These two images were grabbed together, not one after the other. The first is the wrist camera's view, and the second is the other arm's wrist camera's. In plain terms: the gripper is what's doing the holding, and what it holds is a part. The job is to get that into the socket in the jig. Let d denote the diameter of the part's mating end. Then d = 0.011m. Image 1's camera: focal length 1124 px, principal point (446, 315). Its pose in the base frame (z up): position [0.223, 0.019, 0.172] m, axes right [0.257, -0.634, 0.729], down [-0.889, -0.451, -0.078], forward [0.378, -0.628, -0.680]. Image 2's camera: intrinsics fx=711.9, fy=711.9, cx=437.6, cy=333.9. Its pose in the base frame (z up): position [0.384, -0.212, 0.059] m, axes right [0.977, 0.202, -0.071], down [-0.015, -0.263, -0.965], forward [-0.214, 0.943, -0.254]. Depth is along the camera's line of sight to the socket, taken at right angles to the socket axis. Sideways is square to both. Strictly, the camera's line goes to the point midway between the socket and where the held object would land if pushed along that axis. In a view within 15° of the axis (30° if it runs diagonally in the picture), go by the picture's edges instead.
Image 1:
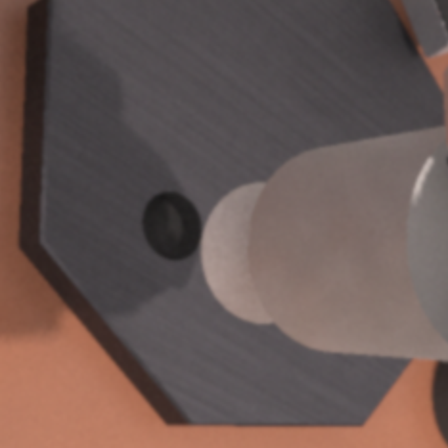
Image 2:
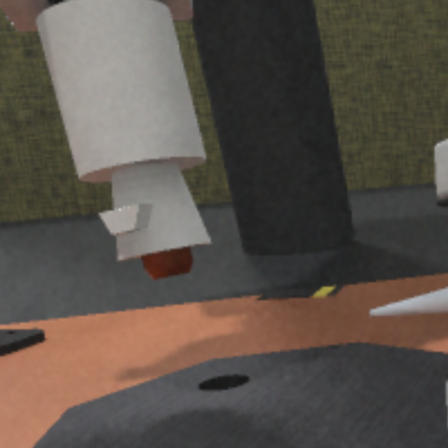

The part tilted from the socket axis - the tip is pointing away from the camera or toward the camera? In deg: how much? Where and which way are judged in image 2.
Toward, 8°

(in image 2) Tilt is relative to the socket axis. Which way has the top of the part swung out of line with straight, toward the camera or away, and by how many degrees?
Away from the camera, 8°

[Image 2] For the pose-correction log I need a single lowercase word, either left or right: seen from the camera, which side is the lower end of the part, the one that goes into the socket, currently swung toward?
right

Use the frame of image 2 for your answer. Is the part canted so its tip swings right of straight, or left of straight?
Right

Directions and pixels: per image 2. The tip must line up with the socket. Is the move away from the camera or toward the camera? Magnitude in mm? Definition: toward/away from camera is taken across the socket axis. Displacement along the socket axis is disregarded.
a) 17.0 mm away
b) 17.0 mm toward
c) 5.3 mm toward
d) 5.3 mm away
c
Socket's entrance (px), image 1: (172, 225)
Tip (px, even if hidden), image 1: (245, 254)
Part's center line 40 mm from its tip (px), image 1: (406, 246)
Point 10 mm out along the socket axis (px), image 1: (207, 217)
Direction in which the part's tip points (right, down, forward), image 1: [-0.64, -0.02, 0.77]
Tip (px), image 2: (172, 276)
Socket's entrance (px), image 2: (224, 382)
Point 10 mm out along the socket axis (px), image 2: (217, 342)
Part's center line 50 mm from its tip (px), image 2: (115, 55)
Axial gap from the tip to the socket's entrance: 26.0 mm
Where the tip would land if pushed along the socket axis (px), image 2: (189, 381)
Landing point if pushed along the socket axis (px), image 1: (151, 272)

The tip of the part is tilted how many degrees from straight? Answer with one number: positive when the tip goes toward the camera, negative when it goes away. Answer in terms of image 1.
-8°

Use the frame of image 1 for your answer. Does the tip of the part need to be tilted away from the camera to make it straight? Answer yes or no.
no

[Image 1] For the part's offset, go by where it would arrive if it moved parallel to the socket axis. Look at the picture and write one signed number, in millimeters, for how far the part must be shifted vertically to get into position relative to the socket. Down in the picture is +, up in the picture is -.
-6.9 mm
